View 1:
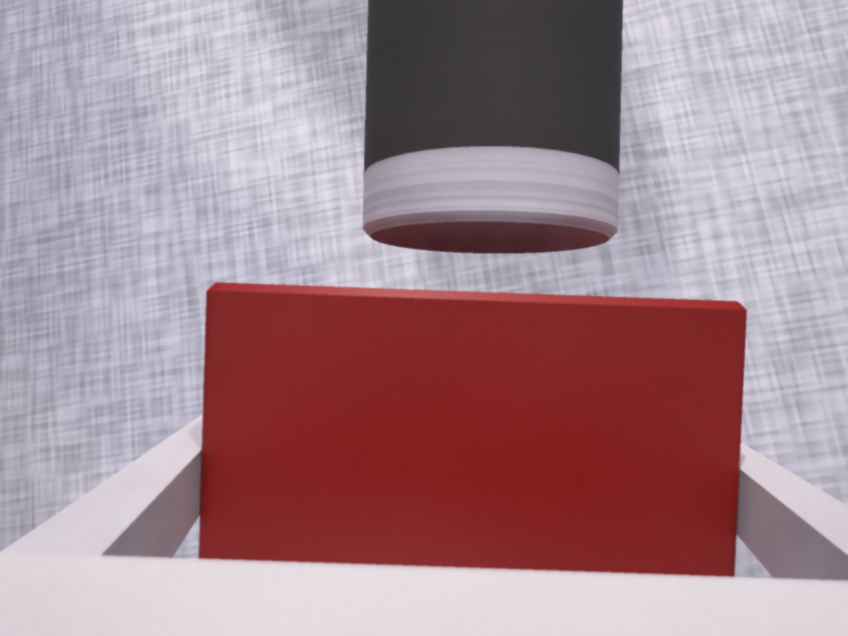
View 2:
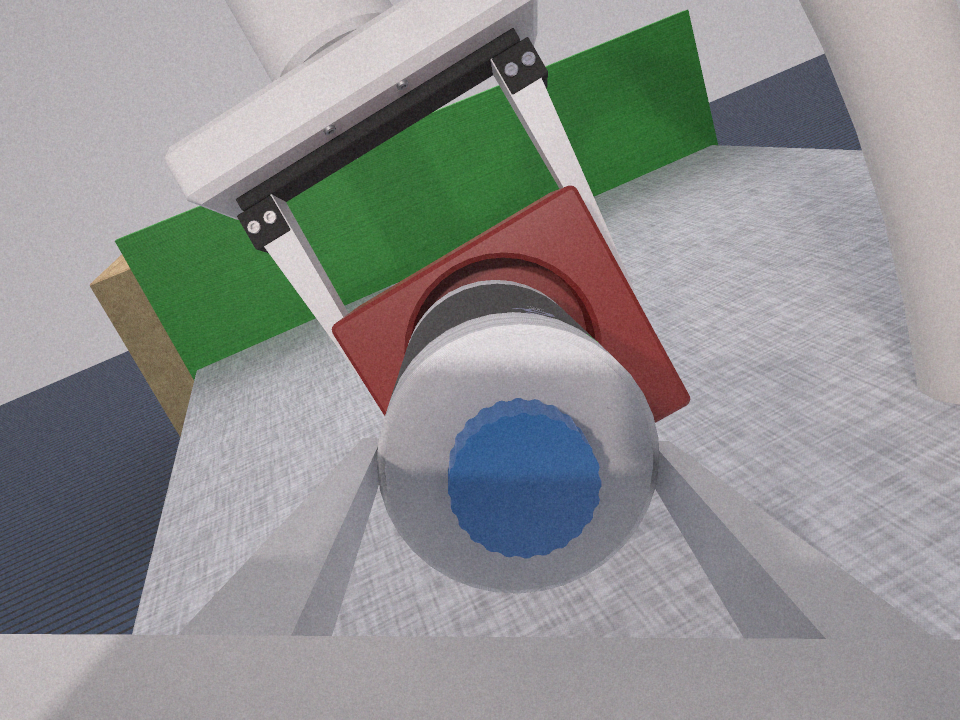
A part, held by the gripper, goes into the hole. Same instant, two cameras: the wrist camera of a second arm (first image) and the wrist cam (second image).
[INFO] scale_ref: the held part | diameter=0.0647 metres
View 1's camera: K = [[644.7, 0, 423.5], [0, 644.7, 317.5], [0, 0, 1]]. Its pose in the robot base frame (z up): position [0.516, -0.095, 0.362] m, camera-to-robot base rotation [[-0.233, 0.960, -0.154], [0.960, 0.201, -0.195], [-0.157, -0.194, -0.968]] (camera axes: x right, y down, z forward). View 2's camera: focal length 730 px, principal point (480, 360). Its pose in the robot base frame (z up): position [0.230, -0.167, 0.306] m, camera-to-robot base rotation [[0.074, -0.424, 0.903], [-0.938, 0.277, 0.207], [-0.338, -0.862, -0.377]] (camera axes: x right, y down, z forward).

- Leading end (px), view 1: (487, 240)

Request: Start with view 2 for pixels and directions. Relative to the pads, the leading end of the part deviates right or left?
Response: Left
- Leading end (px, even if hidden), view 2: (494, 368)
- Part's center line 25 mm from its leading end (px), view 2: (498, 385)
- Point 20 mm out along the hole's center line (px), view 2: (505, 362)

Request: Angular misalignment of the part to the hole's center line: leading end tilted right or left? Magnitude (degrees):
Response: 1° left
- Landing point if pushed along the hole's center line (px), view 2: (493, 361)
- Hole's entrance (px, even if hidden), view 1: (466, 294)

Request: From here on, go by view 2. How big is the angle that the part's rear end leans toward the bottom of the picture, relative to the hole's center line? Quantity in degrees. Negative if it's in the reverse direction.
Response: 1

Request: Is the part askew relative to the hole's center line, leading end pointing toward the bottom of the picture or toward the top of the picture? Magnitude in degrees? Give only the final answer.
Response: 1° up
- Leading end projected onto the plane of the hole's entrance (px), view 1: (485, 295)
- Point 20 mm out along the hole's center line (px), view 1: (469, 216)

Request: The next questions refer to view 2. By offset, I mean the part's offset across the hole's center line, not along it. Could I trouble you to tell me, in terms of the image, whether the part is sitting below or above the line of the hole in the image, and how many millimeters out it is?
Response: Below, 3.4 mm

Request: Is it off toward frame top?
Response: No
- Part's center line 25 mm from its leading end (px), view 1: (489, 144)
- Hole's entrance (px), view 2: (503, 352)

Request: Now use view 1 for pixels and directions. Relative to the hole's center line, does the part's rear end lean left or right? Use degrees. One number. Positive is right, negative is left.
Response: -1
